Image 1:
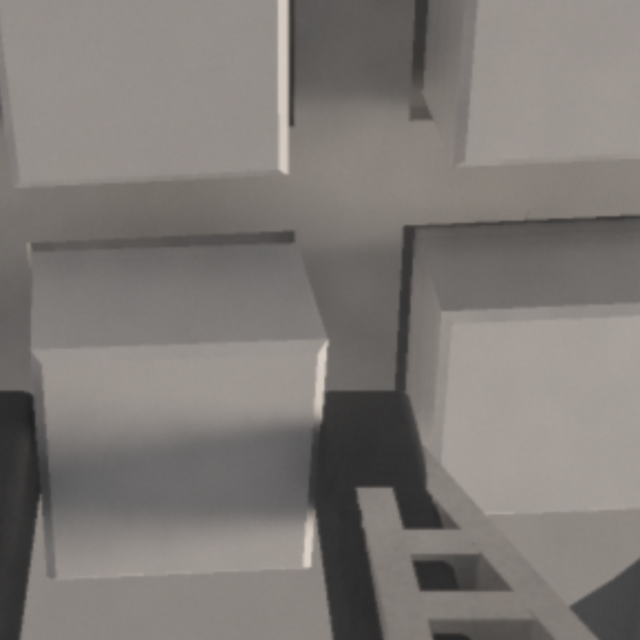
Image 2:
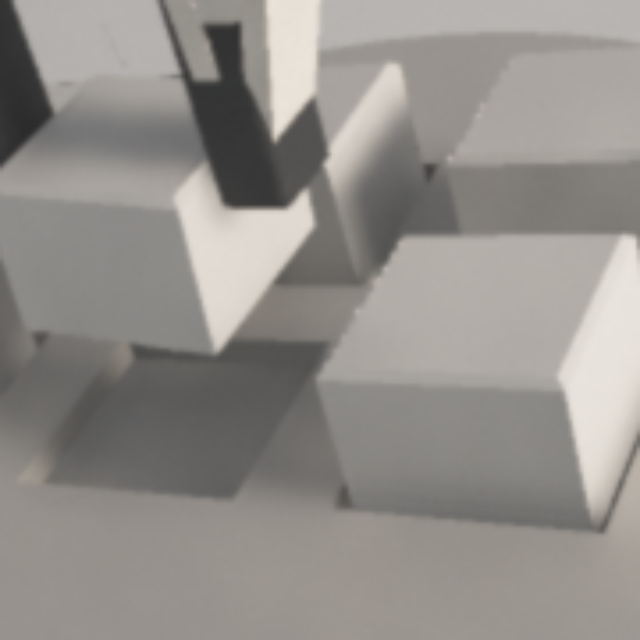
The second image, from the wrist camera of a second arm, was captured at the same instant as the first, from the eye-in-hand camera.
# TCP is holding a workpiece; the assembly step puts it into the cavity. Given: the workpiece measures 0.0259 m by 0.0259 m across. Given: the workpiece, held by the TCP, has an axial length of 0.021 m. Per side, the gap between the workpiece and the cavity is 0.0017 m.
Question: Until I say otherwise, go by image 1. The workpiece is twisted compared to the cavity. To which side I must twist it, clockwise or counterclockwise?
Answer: Counterclockwise
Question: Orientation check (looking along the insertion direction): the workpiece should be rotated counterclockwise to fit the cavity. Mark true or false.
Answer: True
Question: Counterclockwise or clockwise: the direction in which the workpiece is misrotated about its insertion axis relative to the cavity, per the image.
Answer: clockwise
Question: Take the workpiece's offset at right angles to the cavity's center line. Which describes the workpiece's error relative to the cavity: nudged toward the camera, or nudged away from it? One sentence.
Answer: It's nudged toward the camera.
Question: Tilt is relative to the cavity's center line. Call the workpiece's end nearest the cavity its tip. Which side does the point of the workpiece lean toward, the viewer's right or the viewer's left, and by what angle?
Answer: The viewer's left, 4°
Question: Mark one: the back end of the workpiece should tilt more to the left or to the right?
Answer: left
